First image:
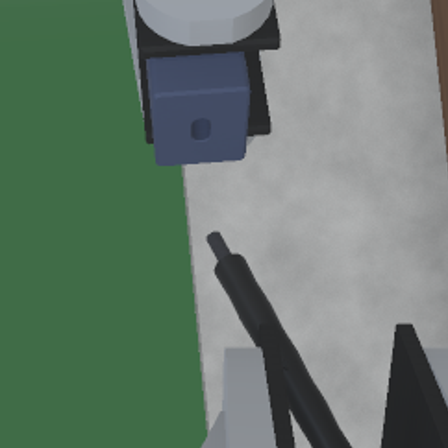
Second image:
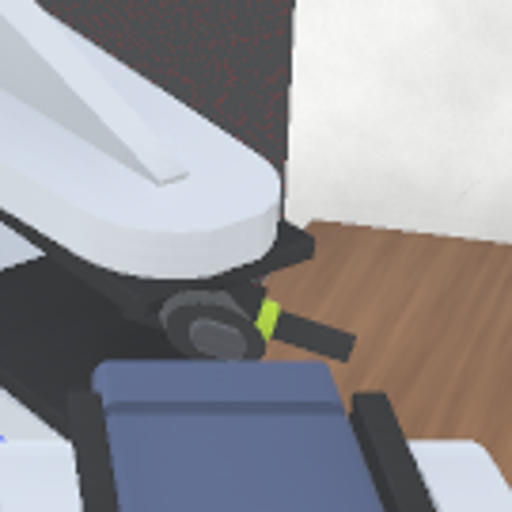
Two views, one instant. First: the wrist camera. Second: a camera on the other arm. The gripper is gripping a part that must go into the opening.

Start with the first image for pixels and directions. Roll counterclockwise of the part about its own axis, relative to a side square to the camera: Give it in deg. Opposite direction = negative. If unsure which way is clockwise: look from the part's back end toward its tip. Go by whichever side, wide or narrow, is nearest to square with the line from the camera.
0
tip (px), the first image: (214, 238)
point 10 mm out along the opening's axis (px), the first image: (208, 189)
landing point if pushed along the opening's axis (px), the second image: (250, 452)
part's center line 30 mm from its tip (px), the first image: (324, 435)
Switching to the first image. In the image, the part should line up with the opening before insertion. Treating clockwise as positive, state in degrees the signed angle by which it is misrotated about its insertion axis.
-17°
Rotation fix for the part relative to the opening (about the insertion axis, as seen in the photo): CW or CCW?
CW
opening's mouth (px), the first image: (201, 130)
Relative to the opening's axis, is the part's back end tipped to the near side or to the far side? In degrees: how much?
far side, 7°
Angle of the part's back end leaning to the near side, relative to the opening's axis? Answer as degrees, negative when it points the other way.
-7
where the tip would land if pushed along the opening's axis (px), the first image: (202, 144)
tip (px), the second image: (219, 342)
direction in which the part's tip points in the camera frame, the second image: [-0.08, 0.15, -0.99]
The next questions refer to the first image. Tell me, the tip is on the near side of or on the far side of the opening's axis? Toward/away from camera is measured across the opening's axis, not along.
far side
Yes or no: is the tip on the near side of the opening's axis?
no
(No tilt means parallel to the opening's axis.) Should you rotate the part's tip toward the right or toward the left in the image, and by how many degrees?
Toward the right, 20°
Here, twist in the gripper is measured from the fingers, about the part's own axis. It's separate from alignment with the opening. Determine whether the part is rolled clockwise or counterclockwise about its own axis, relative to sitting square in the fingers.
counterclockwise
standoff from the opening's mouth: 15.7 mm
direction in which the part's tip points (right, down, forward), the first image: [-0.43, -0.84, 0.34]
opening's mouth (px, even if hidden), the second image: (205, 449)
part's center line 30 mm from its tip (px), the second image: (198, 308)
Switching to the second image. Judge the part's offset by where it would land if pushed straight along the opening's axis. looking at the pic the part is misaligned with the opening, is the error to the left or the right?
to the right
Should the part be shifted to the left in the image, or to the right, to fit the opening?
It should be shifted to the left.
